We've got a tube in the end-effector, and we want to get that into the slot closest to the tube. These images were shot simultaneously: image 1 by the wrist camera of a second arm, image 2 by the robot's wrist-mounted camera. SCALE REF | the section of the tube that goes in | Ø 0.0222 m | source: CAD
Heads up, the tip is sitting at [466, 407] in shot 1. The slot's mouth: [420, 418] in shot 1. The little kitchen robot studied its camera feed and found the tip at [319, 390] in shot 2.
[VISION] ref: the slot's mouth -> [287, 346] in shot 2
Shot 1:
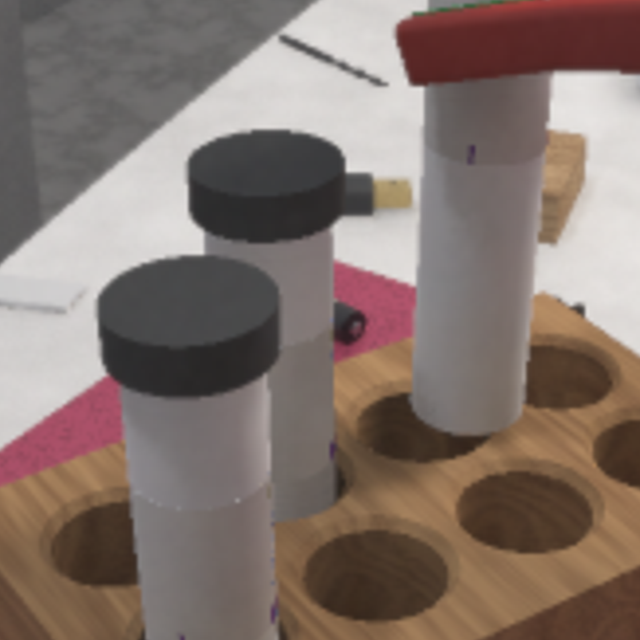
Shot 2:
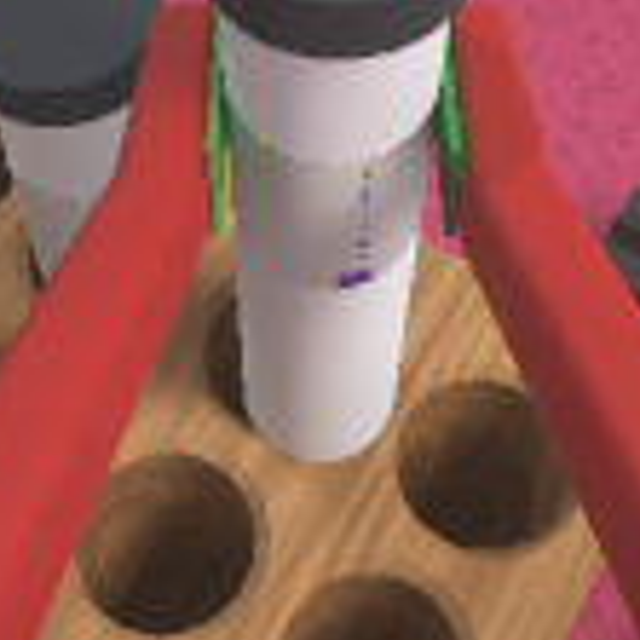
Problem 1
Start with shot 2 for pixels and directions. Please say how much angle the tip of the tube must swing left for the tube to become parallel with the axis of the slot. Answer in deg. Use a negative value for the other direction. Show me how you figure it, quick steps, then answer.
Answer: Tip at [319, 390]
50 mm back along its center line: [325, 235]
If it were straight, that would be at [321, 229]
The difference has a component of 3.5 px right
At about 8.17 px/mm, that's 3.5 / 8.17 = 0.4 mm
Its top leans asin(0.4 / 50) = 0° that way
Answer: 0
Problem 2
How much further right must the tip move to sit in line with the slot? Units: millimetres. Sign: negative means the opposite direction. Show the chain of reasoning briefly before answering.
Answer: Tip at [319, 390], slot at [287, 346]
Gap along the axis ≈ 2.2 mm
Pushed straight in, it lands at [319, 396]
Its miss has a component of 31.3 px right
Scale that way ≈ 6.62 px/mm
Offset = 31.3 / 6.62 = 4.7 mm
Answer: -4.7
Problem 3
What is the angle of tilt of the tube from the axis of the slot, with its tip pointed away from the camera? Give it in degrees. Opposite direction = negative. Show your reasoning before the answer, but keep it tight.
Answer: If it were straight, the tube would be seen about 22° from end-on
It's seen about 21° from end-on
Its top leans 22 - 21 = 1° toward the camera, so its tip points away from the camera
Answer: 1
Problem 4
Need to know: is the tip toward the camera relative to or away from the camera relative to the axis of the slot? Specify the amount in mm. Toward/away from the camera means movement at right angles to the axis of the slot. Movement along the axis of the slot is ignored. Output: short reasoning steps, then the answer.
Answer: Shot 2: tip at [319, 390], slot at [287, 346]
Shot 1: tip at [466, 407], slot at [420, 418]
Let g be the gap along the axis, d the offset away from shot 2's camera, and s the offset to the right in shot 2
s ≈ 4.7 mm
In shot 2 it looks -6.4 mm out along the axis: 0.41 g + 0.91 d - 0.02 s = -6.4
In shot 1 it looks 2.6 mm out along the axis: 0.83 g + 0.21 d + 0.52 s = 2.6
Solving: g = 2.2 mm, d = -7.9 mm
Answer: Toward, 7.9 mm
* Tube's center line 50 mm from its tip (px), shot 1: [482, 180]
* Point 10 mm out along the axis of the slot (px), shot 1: [421, 376]
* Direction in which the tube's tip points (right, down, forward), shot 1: [-0.02, 0.73, 0.68]
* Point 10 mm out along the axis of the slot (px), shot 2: [286, 318]
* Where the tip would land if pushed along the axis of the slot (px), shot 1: [466, 416]
